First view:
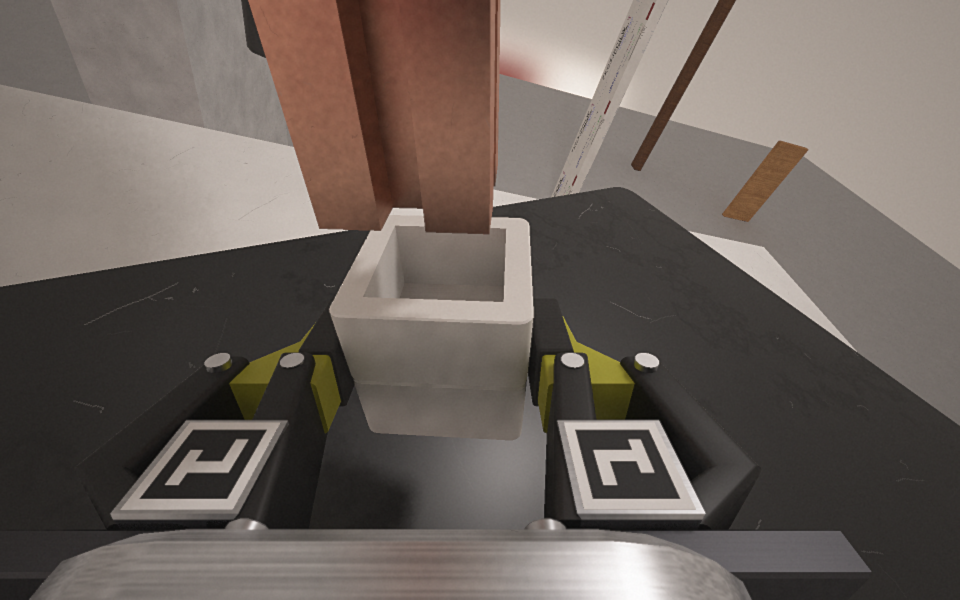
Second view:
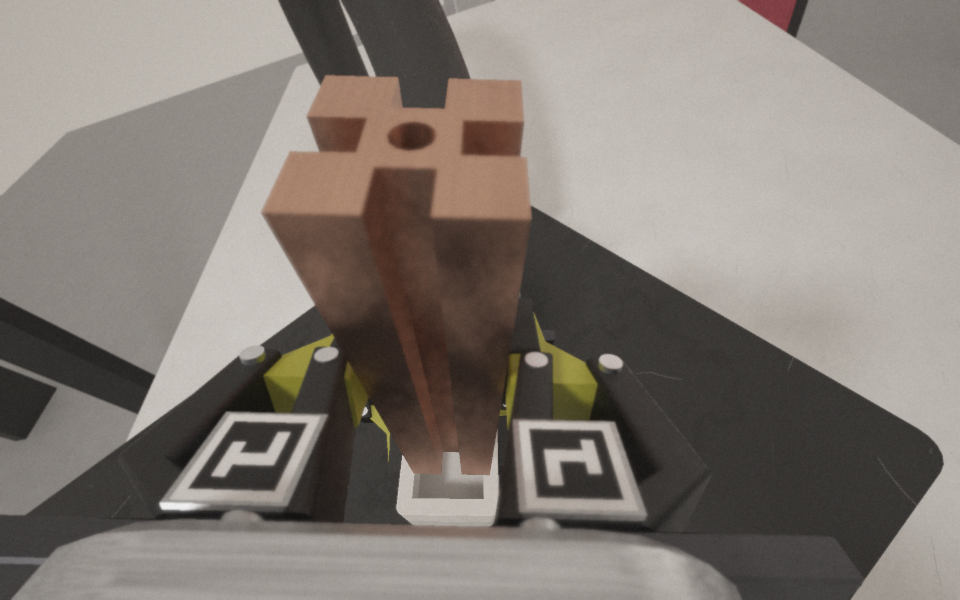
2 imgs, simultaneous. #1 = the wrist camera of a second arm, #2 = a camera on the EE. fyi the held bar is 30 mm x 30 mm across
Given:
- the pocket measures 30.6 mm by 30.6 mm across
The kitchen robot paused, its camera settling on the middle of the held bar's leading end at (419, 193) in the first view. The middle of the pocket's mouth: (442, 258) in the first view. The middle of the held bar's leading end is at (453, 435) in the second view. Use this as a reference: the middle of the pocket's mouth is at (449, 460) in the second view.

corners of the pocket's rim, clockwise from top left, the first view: (394, 225), (506, 228), (503, 302), (362, 297)
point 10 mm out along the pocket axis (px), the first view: (439, 222)
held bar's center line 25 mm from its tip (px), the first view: (403, 48)
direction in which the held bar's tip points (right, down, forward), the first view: [0.01, 0.76, 0.65]
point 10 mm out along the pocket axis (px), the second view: (448, 455)
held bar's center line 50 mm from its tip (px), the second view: (447, 389)
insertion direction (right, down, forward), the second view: [-0.01, 0.57, 0.82]
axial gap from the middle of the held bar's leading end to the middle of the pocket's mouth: 20 mm
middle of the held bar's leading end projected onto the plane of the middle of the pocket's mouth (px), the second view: (455, 448)
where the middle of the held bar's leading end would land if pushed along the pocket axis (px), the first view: (429, 272)

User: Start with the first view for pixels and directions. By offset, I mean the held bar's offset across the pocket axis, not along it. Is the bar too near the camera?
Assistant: Yes

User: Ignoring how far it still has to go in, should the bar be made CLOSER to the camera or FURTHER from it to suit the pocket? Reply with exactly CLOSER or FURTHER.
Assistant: FURTHER

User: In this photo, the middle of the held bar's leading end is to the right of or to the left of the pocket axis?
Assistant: left

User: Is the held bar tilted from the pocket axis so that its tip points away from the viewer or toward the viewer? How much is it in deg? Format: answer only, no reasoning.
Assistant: 0.0°

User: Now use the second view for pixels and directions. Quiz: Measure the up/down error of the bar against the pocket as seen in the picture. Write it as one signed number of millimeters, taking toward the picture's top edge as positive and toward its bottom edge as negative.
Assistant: +6 mm

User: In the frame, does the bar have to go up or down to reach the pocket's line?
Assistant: It has to go down in the frame.
